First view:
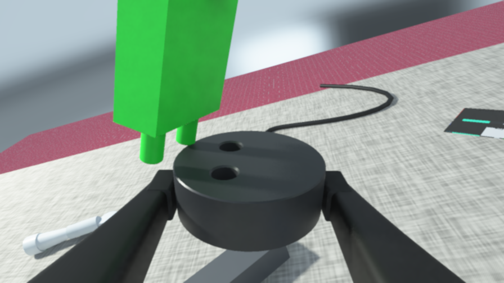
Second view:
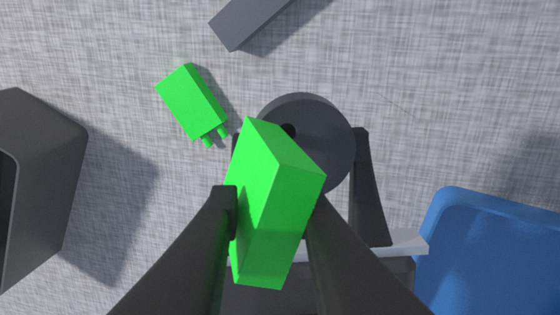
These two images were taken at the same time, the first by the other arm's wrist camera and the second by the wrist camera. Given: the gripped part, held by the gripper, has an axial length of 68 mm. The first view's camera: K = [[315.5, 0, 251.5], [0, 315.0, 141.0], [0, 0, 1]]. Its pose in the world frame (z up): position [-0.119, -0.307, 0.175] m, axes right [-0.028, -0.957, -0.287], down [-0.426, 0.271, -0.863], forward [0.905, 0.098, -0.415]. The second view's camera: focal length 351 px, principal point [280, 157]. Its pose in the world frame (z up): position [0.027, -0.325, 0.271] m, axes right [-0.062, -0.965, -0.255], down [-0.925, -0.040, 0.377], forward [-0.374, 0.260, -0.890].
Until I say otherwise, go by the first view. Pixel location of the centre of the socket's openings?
[227, 158]

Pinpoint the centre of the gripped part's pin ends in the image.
[169, 150]

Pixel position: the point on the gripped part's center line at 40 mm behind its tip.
[184, 20]

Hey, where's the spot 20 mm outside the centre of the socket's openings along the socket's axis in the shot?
[226, 97]

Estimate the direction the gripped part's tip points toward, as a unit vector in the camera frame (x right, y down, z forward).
[-0.20, 0.90, 0.38]

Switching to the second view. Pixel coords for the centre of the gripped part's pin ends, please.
[244, 151]

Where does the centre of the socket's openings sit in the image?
[287, 152]

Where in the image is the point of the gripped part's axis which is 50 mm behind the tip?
[266, 201]

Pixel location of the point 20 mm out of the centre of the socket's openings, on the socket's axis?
[290, 170]

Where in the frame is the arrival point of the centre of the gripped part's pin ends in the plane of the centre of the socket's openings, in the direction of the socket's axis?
[244, 150]

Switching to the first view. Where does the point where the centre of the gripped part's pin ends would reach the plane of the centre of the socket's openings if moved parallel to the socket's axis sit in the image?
[170, 155]

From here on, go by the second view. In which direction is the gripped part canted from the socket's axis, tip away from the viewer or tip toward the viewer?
Away

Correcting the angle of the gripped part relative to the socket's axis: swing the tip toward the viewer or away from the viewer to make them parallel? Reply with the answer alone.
Toward

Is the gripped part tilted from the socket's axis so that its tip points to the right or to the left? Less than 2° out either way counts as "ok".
Left

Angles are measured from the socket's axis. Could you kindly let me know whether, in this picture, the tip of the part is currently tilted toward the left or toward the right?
The tip is tilted toward the left.

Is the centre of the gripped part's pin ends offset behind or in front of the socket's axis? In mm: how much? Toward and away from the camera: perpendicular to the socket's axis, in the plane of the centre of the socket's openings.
In front, 1.0 mm

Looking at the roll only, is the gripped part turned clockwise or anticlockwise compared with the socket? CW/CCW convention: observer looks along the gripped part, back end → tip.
Clockwise

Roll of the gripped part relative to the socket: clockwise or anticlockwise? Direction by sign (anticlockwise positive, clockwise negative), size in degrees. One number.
-20

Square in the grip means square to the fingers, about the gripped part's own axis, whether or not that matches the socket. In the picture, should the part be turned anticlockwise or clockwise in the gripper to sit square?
anticlockwise

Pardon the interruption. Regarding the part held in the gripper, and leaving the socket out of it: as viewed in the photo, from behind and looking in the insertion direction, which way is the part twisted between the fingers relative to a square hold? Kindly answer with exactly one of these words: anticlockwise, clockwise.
clockwise
